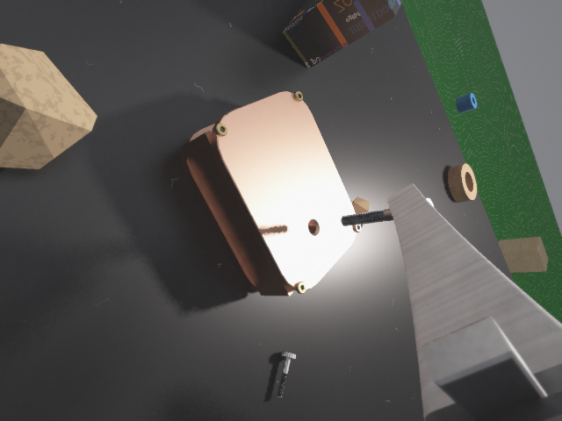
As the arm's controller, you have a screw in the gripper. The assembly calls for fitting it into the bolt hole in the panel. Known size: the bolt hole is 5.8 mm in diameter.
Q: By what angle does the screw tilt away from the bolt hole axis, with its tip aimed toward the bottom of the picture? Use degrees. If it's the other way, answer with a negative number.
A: -2

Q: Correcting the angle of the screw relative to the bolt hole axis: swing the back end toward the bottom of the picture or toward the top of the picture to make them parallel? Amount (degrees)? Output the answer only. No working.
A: Up, 2°

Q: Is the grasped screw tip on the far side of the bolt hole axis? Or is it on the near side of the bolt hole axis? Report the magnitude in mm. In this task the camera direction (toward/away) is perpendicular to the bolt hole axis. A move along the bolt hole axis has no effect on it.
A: Far side, 3 mm

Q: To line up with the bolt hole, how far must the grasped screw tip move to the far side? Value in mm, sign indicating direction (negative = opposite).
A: -3

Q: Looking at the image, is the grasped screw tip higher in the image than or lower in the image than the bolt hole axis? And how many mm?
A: Higher, 1 mm

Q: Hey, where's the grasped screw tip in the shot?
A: [343, 221]

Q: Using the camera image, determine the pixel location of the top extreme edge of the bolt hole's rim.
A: [312, 221]

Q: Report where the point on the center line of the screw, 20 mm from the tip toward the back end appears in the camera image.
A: [384, 215]

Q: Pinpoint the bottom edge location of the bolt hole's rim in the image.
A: [315, 233]

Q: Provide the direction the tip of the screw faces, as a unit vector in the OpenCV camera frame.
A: [-0.71, 0.13, 0.70]

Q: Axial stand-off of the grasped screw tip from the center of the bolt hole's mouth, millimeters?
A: 16 mm

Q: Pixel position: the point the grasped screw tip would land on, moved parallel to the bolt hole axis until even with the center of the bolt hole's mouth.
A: [317, 225]

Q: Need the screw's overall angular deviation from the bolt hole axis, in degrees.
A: 3°
